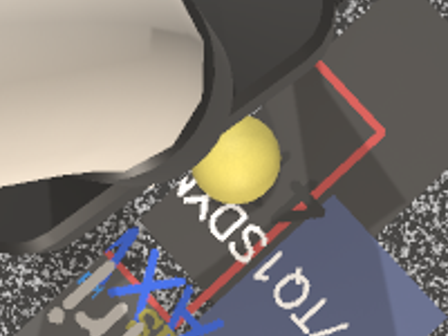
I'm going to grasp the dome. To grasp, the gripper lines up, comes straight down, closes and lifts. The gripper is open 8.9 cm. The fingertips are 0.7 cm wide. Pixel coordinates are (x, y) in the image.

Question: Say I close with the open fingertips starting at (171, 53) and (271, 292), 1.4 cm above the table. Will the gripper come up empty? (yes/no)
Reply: yes
